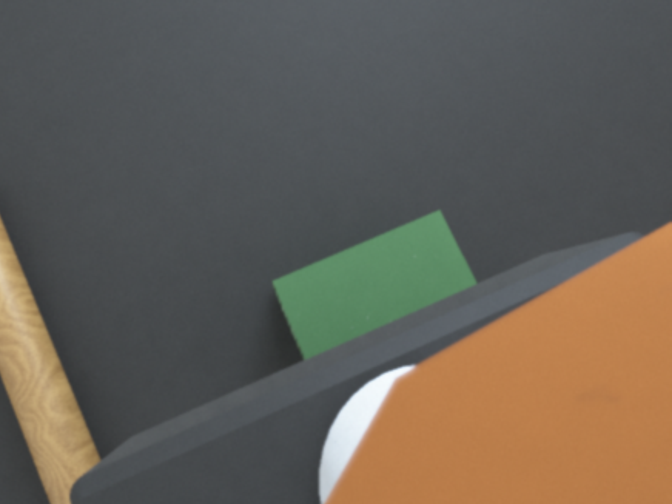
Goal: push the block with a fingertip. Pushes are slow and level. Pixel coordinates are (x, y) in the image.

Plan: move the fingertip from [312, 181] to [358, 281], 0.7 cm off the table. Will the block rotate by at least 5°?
No.
